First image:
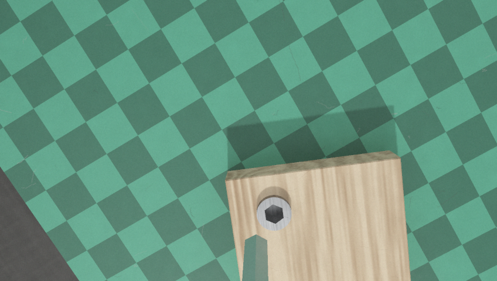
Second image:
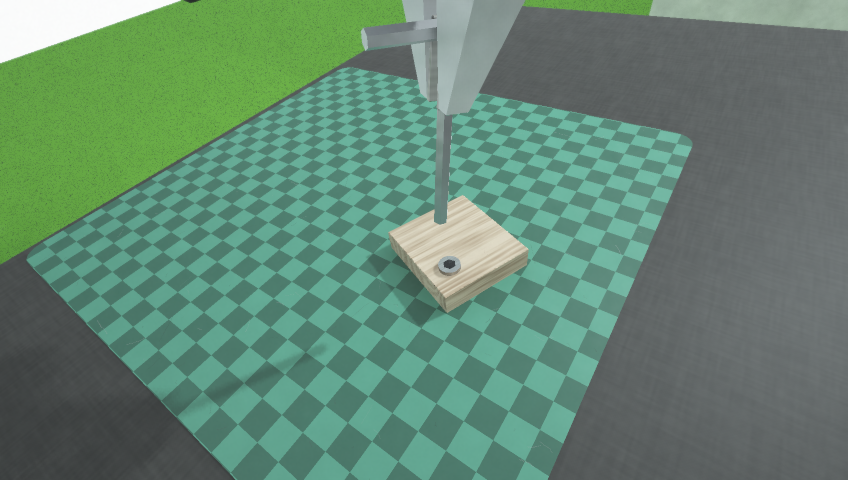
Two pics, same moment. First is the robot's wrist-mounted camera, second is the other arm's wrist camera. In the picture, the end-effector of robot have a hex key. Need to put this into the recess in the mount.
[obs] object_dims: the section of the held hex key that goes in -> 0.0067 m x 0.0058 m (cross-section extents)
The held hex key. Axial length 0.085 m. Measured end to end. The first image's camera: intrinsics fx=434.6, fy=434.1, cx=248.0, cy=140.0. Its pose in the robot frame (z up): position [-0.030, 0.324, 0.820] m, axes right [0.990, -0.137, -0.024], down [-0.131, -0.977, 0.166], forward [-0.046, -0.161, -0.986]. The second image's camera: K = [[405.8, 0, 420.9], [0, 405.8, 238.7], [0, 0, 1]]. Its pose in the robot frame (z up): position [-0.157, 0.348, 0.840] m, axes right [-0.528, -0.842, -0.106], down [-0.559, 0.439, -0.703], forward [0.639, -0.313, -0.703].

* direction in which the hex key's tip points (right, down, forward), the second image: [0.00, 0.74, 0.68]
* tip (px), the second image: x=440, y=220
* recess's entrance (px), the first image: x=274, y=214
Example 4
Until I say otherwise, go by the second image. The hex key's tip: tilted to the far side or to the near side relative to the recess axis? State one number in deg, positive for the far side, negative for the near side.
-2
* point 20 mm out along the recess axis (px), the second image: x=447, y=238
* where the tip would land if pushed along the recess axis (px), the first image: x=256, y=199
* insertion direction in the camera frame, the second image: [0.11, 0.70, 0.70]
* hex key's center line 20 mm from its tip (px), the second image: x=441, y=185
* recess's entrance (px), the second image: x=449, y=264
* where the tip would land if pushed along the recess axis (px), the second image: x=445, y=275
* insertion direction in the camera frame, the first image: [0.02, -0.17, 0.99]
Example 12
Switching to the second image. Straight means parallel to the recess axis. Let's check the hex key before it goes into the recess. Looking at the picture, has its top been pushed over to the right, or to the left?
Right
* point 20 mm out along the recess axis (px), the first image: x=276, y=235
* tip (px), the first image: x=256, y=245
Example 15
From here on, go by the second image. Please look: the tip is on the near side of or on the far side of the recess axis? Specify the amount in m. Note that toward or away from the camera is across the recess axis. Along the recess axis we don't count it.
0.0076 m to the near side
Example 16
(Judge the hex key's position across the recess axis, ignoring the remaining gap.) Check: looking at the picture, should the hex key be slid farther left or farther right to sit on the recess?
Farther right
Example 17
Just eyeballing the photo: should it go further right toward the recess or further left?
It should go further right.
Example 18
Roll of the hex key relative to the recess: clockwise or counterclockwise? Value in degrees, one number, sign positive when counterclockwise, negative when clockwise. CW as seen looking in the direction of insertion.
-8
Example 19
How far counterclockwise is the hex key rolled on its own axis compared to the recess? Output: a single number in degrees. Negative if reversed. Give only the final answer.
-8
